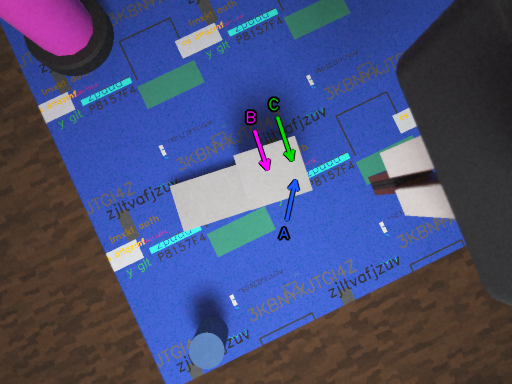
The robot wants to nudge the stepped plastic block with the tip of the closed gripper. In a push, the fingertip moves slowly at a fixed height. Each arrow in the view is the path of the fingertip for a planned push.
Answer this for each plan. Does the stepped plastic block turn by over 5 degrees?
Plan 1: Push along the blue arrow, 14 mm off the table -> Yes.
